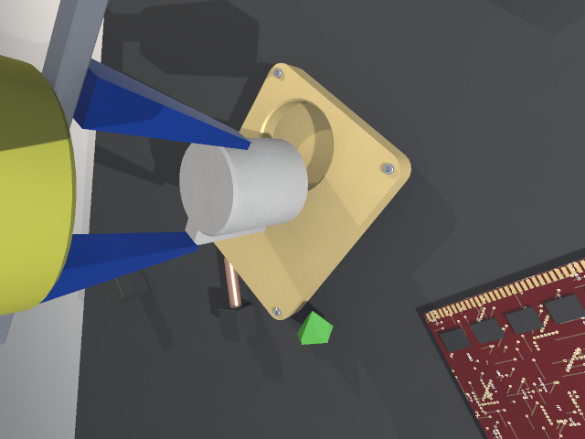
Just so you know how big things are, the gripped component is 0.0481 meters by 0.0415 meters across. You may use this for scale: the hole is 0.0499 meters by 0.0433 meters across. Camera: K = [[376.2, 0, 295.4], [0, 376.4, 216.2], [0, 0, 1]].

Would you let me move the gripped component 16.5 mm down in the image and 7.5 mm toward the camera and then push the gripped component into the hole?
No. That move goes the wrong way. Tilt the gripped component's rear end 7° toward the camera, pivoting on its leading end. Twist it 7° clockwise, as seen from its rear end. Move the gripped component 16.5 mm up in the image and 7.5 mm toward the camera. Then slide it straight in.
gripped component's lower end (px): [278, 181]
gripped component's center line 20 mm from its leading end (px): [246, 184]
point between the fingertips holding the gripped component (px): [217, 193]
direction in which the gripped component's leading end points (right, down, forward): [0.68, -0.13, 0.72]
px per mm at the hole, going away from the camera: 1.7
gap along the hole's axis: 3.4 mm
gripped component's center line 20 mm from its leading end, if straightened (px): [250, 183]
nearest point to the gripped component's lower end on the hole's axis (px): [289, 146]
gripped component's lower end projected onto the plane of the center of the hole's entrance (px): [282, 181]
